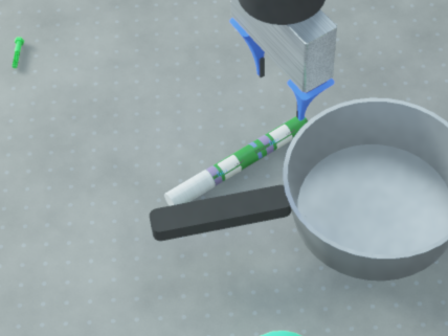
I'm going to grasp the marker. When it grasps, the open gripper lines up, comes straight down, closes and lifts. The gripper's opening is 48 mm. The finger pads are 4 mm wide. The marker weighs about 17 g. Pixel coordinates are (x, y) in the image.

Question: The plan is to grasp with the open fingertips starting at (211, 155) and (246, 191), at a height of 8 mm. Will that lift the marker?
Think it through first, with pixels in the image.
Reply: Way in: clear.
The fingers overlap it by 8 mm from their tips.
Width at the pads: 15 mm
Once gripped, the pads press on it head-on.
Weight: about 17 g
Center of mass: (238, 161), 14 mm horizontally from the middle of where it's gripped
The pads can hold that.
Answer: Yes
